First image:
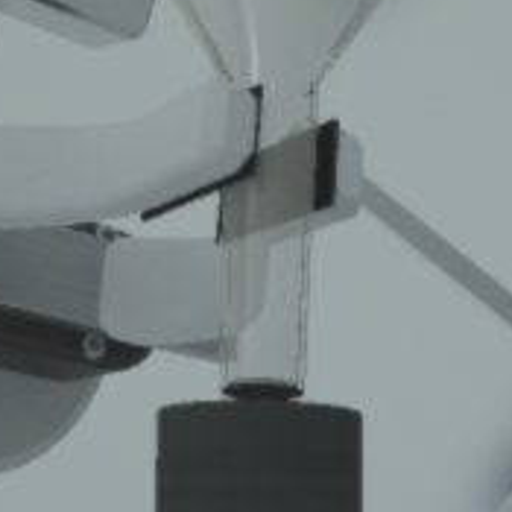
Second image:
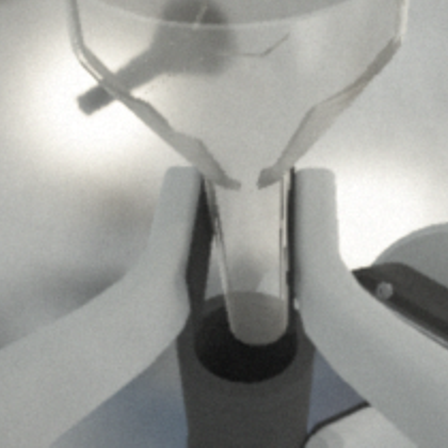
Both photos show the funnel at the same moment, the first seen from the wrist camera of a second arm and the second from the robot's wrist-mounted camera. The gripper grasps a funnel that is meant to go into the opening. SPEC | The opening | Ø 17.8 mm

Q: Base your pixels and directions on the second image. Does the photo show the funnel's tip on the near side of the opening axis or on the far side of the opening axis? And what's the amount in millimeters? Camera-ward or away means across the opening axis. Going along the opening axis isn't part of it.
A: far side, 3 mm
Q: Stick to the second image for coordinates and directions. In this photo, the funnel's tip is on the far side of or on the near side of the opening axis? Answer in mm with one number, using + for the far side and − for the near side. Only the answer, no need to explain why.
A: 3
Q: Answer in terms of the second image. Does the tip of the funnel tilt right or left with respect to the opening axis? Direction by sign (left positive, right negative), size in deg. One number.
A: -3
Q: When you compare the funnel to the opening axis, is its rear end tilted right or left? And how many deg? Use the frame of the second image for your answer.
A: left, 3 deg
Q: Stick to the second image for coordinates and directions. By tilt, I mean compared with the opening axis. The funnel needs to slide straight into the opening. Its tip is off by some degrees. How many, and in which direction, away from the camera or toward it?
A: 2 degrees, away from the camera.
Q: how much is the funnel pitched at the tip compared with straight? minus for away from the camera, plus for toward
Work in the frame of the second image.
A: -2°
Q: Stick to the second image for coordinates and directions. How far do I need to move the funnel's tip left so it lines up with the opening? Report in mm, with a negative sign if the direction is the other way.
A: 2
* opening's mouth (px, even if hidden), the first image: [260, 414]
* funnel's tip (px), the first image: [262, 392]
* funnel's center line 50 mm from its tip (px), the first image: [274, 14]
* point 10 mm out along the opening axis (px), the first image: [261, 329]
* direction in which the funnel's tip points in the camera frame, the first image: [-0.01, 0.93, -0.38]
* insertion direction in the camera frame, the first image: [0.00, 0.95, -0.32]
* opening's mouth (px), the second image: [245, 341]
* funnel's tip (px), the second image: [258, 322]
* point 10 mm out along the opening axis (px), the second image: [245, 307]
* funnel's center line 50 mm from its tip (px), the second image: [241, 99]
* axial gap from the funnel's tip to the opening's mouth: 2 mm
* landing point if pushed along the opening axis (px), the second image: [258, 329]
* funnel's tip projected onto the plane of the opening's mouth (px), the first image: [262, 410]
